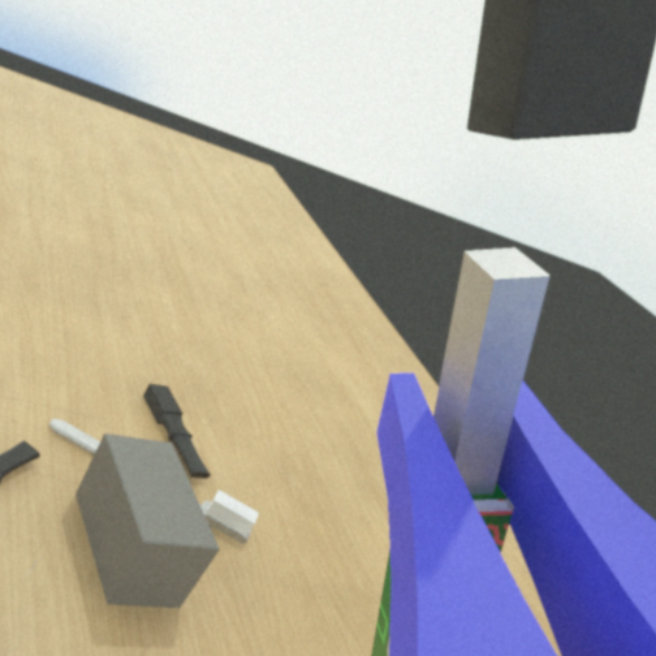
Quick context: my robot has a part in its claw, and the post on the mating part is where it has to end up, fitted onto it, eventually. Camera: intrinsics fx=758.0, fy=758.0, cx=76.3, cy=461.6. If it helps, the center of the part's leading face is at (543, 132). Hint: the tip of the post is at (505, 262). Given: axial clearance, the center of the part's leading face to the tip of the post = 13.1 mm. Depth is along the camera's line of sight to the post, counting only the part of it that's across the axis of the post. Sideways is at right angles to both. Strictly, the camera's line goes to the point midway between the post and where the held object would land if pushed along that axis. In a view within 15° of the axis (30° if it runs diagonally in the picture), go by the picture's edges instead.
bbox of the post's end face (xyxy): [464, 248, 549, 279]
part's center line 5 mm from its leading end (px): (554, 68)
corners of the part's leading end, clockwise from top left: (463, 131), (570, 124), (639, 132), (511, 141)
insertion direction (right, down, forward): [0.09, 0.83, 0.55]
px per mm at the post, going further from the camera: 3.4
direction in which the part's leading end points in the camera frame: [0.07, 0.89, 0.44]
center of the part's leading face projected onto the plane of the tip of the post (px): (510, 275)
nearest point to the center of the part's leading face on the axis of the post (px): (536, 123)

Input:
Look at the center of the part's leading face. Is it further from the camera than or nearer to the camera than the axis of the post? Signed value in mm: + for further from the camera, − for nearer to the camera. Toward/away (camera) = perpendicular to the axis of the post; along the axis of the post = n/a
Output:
-3.5

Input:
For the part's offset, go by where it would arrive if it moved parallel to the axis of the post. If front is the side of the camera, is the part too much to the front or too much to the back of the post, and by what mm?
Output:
Too much to the front, 3.5 mm.

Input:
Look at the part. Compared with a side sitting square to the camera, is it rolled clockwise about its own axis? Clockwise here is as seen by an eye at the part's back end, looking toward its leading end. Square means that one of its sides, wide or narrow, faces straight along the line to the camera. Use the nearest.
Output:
no

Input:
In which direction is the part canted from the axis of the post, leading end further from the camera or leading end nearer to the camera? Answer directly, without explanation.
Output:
nearer

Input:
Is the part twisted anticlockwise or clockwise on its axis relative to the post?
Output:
clockwise

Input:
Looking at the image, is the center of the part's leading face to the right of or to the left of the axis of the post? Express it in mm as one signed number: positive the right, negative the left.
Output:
0.7
